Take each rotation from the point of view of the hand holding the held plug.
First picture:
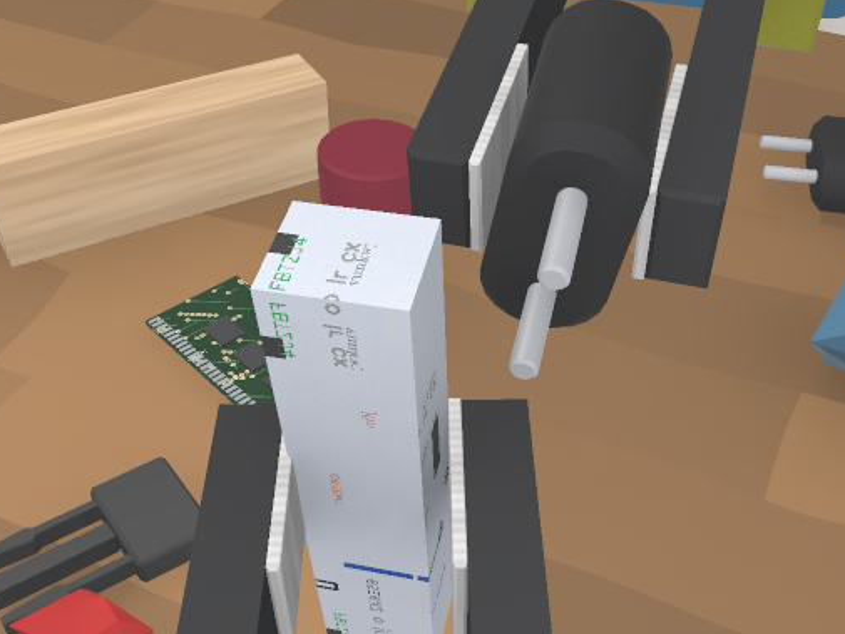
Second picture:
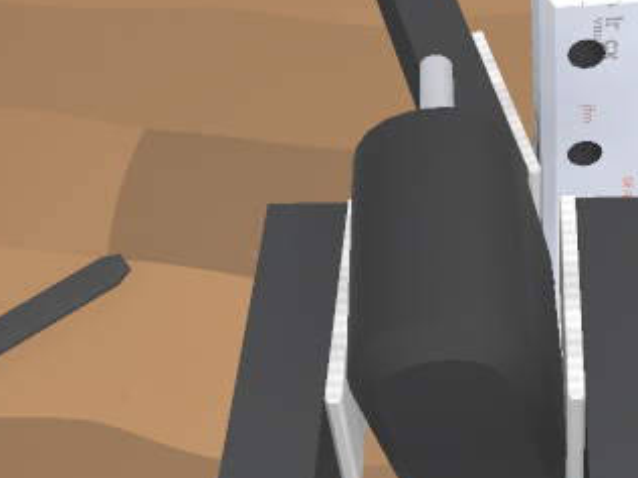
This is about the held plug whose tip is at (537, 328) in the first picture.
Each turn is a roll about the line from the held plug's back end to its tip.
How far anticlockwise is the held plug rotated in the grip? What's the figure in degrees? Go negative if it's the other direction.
11
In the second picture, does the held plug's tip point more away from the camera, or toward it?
Away
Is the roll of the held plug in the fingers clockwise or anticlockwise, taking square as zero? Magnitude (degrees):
Anticlockwise, 11°
